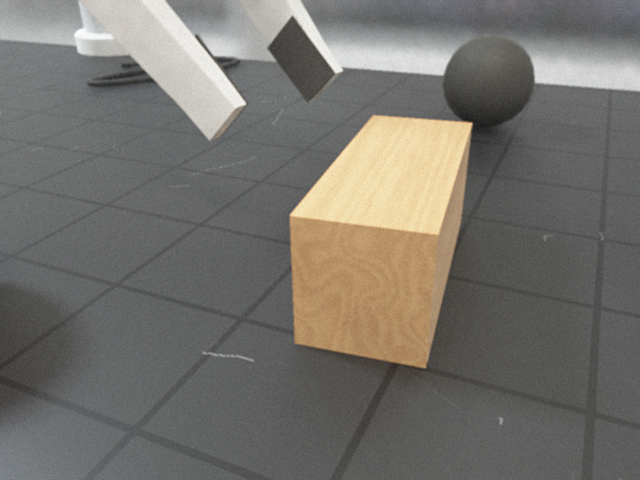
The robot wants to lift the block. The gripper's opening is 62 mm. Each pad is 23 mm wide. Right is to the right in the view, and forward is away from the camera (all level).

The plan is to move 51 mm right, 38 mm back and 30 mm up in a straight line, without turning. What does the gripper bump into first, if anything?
Nothing
